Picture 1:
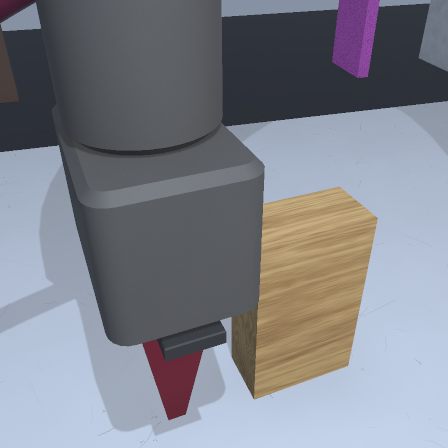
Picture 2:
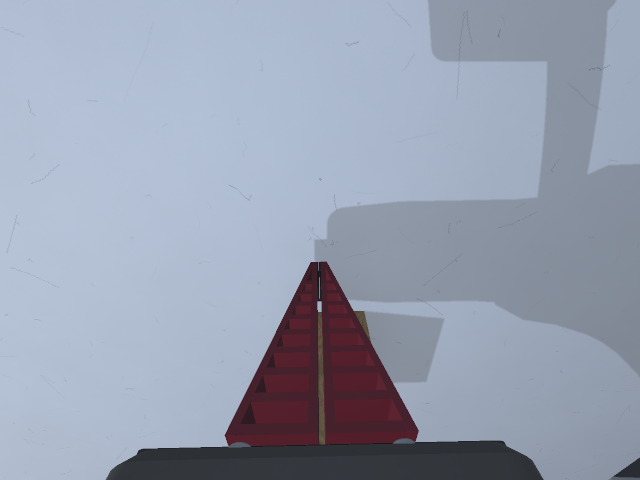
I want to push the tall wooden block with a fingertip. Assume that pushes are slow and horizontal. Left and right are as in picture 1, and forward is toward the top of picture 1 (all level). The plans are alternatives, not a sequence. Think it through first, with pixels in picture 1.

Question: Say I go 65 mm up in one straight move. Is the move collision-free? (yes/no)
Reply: Path of the gripper's tip: (174, 410) to (164, 315)
Height above the table: 12 mm to 76 mm
Nothing is in the way.
Answer: yes

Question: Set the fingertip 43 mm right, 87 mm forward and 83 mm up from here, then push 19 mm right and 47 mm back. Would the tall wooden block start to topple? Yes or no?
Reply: Center of mass: (295, 296)
Path: (255, 177) to (302, 225)
The push is 95 mm up, and the edge of the base is 16 mm past the center of mass.
Tipping takes table friction over about 0.2, and most tables have more.
Answer: Yes
